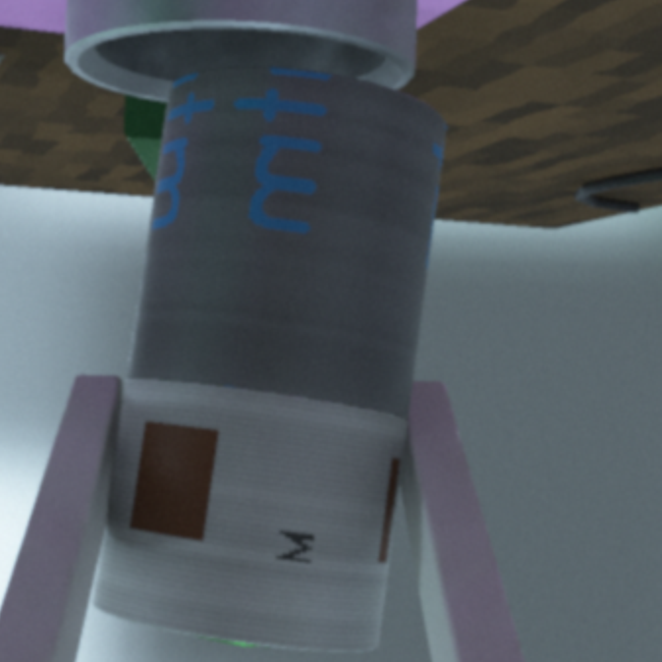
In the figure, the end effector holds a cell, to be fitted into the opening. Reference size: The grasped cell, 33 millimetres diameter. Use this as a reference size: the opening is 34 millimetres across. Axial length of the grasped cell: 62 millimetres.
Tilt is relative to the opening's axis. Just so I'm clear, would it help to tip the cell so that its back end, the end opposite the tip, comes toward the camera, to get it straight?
No
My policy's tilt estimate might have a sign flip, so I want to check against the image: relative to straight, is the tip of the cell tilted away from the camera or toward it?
The tip is tilted away from the camera.
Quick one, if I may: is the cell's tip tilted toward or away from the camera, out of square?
Away
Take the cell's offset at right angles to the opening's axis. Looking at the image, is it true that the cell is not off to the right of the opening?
No
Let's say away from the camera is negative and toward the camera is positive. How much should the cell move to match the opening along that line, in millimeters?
+2 mm
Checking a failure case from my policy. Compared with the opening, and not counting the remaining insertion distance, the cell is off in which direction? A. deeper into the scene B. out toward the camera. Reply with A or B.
A
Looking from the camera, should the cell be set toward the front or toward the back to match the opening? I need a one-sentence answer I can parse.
It should be set toward the front.
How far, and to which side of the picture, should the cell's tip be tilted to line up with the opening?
6° to the left
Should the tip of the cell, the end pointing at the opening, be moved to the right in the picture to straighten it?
No
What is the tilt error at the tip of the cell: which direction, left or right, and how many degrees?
Right, 6°
